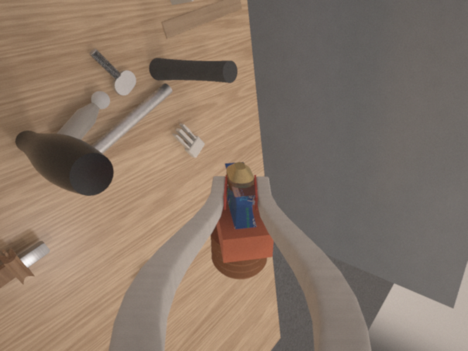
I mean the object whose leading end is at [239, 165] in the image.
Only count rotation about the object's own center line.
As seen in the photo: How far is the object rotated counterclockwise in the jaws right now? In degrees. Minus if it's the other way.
11
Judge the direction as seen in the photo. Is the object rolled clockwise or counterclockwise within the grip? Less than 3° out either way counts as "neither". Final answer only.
Counterclockwise
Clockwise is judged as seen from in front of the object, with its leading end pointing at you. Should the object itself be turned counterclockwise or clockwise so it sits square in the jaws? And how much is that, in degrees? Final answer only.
11° clockwise
